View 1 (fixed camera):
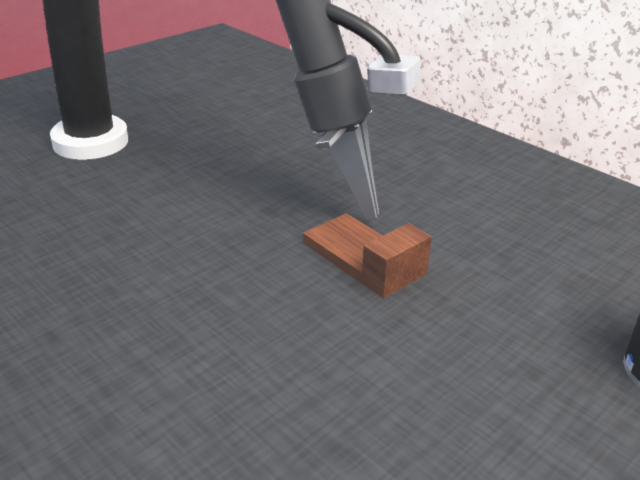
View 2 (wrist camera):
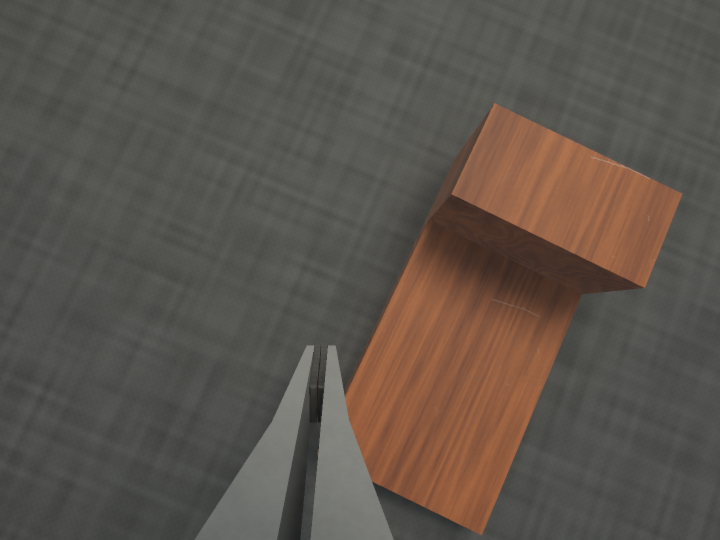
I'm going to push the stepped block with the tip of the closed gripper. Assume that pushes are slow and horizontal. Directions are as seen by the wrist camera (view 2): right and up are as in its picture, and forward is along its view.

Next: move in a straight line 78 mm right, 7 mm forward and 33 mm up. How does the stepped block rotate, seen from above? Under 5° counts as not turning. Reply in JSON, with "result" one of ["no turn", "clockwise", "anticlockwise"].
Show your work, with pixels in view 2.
The push goes from (321, 359) to (556, 257).
In view 2, it goes mostly right.
The center of mass is at (494, 285).
The push's line passes through the center of mass.
Pushing right, through the center of mass, slides it with almost no turn.
Answer: {"result": "no turn"}
